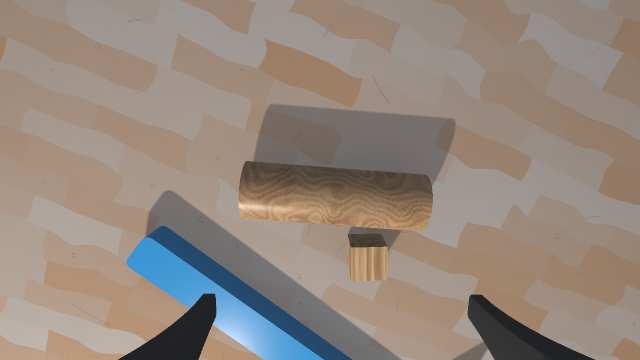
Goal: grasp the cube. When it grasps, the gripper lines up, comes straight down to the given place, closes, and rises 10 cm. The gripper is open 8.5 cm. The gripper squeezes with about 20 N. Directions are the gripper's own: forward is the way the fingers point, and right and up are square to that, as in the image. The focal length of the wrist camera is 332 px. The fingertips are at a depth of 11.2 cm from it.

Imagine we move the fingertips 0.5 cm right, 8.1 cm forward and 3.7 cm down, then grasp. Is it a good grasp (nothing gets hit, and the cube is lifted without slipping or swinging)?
No.

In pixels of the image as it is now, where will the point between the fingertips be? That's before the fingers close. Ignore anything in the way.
(338, 283)

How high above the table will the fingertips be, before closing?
0.8 cm
